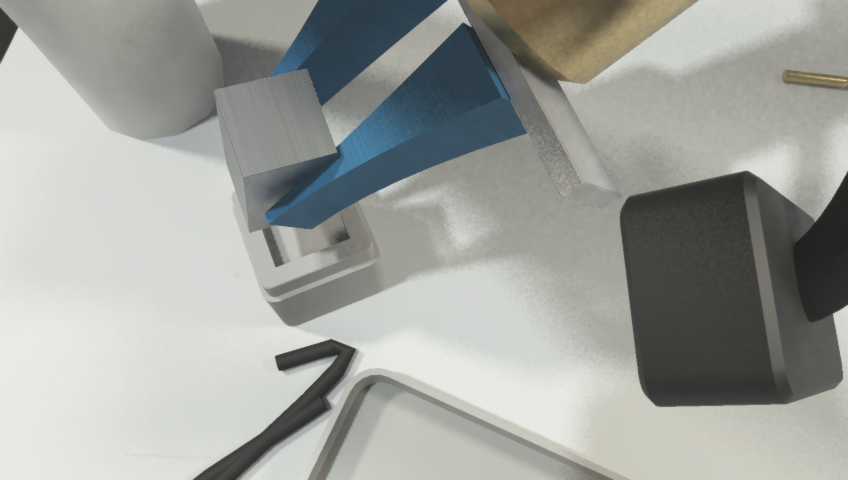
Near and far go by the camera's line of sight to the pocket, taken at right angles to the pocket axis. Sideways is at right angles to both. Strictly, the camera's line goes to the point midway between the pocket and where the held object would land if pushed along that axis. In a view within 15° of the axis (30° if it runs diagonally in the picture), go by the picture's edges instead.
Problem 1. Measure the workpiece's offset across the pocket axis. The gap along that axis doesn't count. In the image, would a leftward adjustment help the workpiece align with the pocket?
No
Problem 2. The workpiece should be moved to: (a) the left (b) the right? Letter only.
b
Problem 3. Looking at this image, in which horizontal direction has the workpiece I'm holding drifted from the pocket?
To the left.
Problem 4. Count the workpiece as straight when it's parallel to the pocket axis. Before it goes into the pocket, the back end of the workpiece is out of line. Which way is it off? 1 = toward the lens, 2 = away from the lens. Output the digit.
1
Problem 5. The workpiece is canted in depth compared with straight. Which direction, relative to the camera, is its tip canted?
Away from the camera
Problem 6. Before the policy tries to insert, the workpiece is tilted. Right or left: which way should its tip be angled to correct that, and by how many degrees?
Right, 9 degrees
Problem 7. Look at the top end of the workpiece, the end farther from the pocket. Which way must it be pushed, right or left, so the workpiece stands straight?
Left
